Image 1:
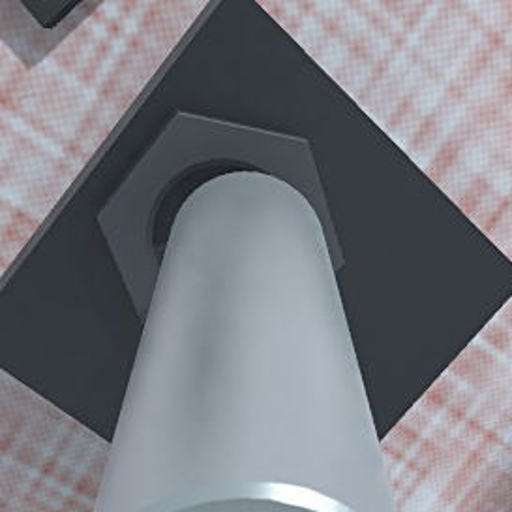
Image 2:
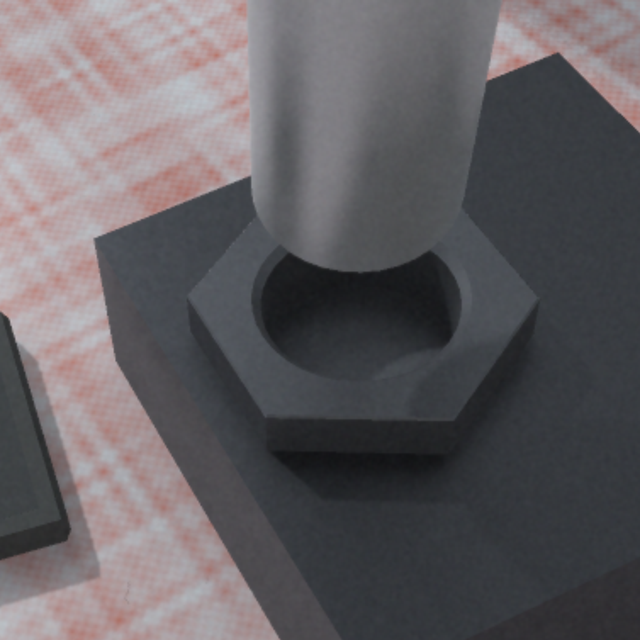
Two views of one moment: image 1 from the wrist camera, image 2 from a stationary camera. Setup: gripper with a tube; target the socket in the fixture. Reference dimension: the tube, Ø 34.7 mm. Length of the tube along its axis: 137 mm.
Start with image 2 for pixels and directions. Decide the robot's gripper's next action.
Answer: Tilt the tube's back end 8.7° away from the viewer, pivoting on its tip. Shift the tube 0.13 cm to the right and 0.28 cm toward the viewer. Then guide it straight in.
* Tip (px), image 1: (248, 252)
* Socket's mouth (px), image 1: (225, 242)
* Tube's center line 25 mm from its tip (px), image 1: (248, 287)
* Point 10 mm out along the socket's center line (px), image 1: (230, 250)
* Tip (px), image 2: (357, 183)
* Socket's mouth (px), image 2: (360, 296)
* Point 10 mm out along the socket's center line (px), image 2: (362, 257)
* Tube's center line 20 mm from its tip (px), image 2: (364, 101)
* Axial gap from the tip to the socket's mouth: 2.45 cm
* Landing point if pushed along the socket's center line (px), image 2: (353, 284)
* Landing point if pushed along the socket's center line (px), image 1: (234, 233)
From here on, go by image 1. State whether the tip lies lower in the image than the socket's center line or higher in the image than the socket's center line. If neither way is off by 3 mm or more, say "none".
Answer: none
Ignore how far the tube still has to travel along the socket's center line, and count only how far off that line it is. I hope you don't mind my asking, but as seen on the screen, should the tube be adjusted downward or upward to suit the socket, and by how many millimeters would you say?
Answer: Downward, 2.1 mm
